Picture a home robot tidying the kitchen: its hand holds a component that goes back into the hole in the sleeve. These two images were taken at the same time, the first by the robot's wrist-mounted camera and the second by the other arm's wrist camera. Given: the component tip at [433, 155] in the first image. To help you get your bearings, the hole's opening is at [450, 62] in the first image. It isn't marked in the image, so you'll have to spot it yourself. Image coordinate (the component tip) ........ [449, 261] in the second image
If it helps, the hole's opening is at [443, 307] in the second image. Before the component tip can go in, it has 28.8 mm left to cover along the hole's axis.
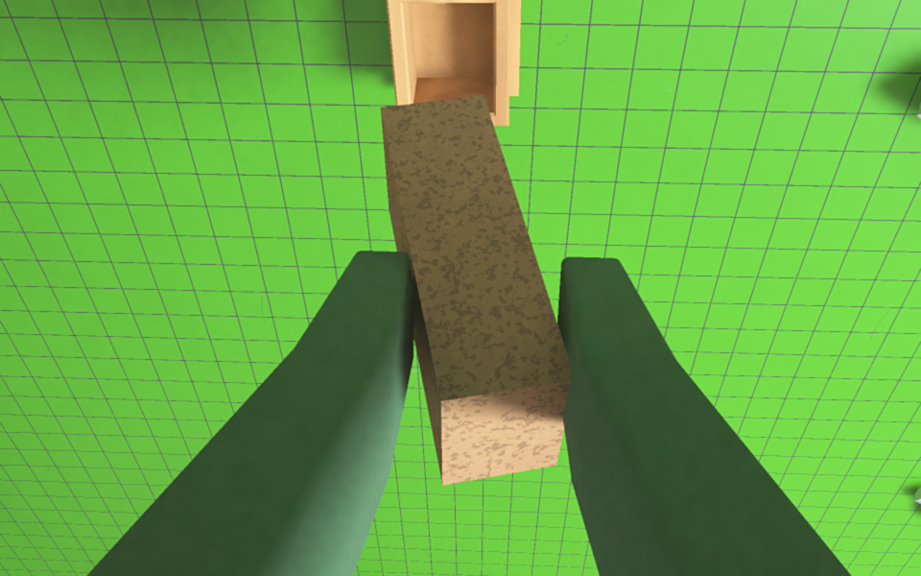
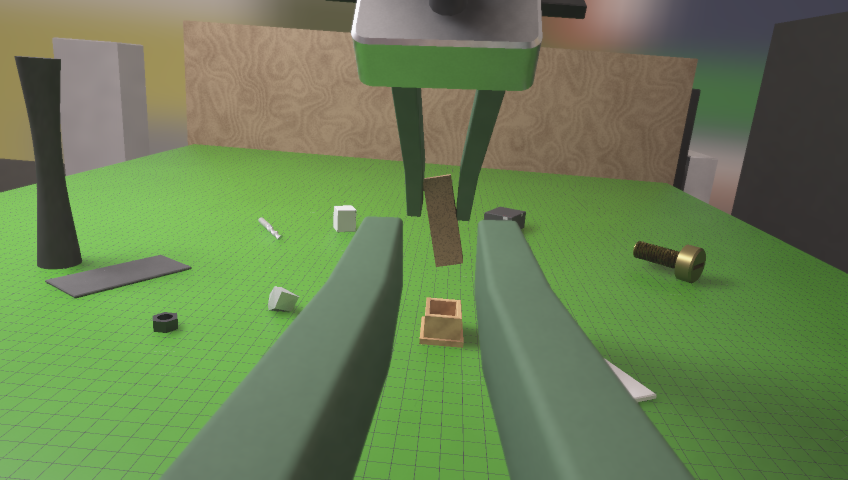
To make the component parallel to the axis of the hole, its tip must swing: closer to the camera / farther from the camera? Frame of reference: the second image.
farther

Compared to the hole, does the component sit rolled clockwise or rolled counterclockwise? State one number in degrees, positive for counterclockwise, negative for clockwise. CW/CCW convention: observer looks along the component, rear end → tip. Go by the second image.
-2

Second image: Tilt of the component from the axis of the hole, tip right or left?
right

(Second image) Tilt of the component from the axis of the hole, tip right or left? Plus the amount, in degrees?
14° right

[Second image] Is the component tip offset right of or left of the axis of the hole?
right

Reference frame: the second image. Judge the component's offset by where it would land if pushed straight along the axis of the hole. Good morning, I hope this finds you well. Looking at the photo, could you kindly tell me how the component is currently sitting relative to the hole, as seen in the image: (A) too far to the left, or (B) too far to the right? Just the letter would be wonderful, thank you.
B
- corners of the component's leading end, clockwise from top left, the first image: [380, 107], [483, 94], [479, 197], [388, 210]
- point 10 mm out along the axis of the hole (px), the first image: [447, 92]
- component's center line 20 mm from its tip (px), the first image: [457, 251]
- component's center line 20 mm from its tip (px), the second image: [444, 228]
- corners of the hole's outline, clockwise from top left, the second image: [431, 299], [456, 301], [457, 315], [430, 313]
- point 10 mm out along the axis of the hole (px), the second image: [445, 291]
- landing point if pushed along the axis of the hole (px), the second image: [445, 307]
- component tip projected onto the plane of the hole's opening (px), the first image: [444, 60]
